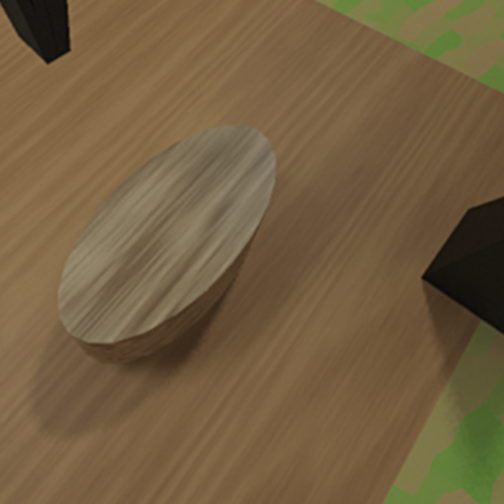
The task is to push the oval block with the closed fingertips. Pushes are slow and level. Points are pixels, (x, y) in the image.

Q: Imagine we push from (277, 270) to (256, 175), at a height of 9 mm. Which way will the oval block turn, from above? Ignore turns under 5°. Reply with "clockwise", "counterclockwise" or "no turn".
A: counterclockwise
